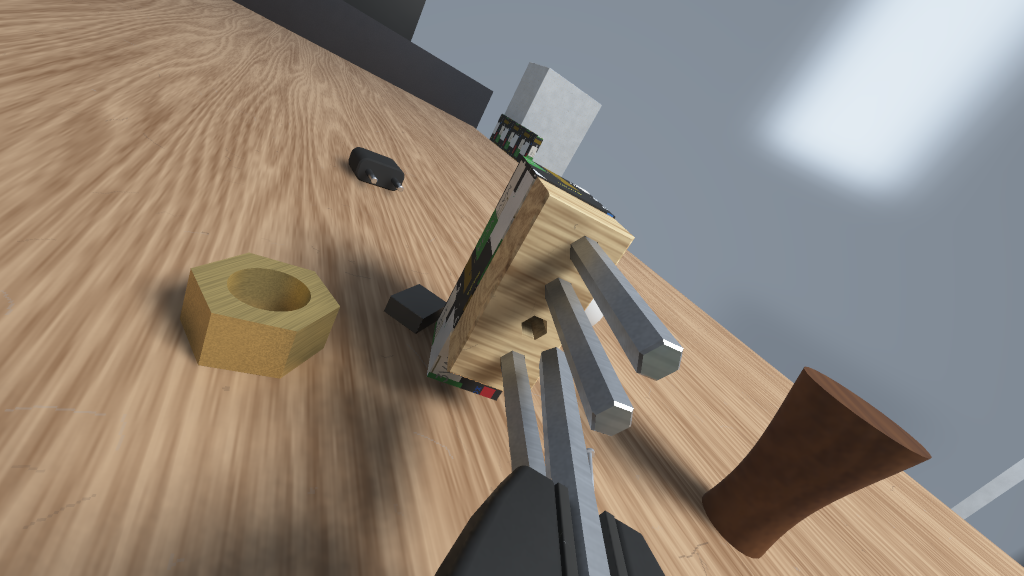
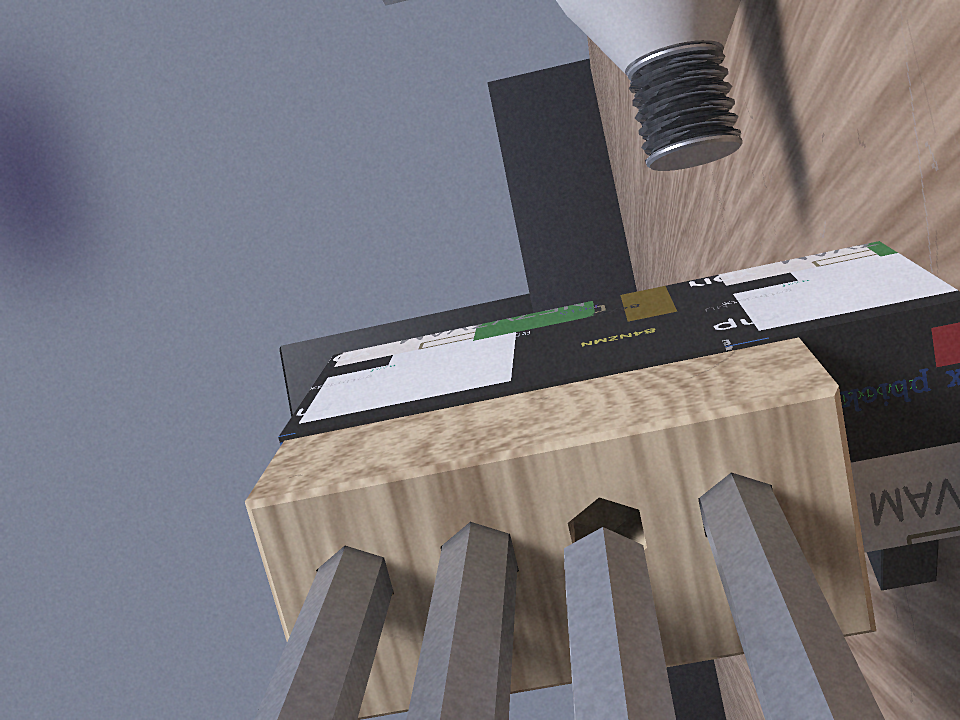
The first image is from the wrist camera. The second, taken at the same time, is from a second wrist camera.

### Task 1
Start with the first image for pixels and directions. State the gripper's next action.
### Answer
Tilt the grasped driver bit's rear end 5° right and 5° away from the camera, pivoting on its leading end. Twist it 9° counterclockwise, as seen from its rear end. Move the grasped driver bit 2.7 mm left and 2.1 mm toward the camera. Then push it straight in.
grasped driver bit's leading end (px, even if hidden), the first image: [553, 359]
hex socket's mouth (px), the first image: [534, 328]
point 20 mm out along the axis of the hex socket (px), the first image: [546, 373]
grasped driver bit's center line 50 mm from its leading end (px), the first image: [578, 562]
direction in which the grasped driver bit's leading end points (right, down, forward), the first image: [0.03, -0.39, 0.92]
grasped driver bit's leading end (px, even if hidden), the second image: [603, 563]
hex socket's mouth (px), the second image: [607, 535]
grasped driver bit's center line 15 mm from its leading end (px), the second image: [617, 674]
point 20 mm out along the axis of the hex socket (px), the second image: [619, 638]
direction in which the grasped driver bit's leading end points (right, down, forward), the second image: [0.03, -0.39, 0.92]
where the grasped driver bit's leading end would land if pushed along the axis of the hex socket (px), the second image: [597, 504]
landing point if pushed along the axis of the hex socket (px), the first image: [545, 331]
